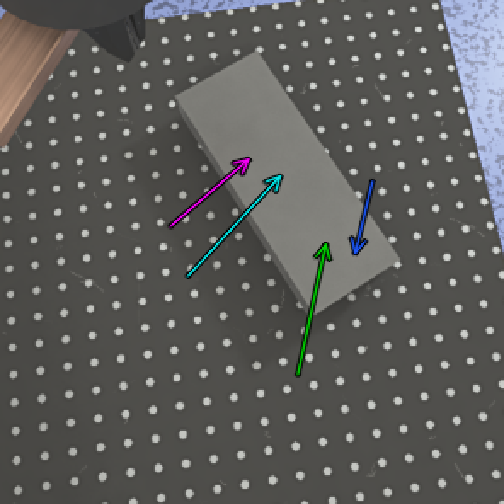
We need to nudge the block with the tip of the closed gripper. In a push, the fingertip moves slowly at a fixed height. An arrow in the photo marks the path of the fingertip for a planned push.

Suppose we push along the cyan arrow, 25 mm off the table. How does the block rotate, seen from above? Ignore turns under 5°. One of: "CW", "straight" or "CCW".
straight
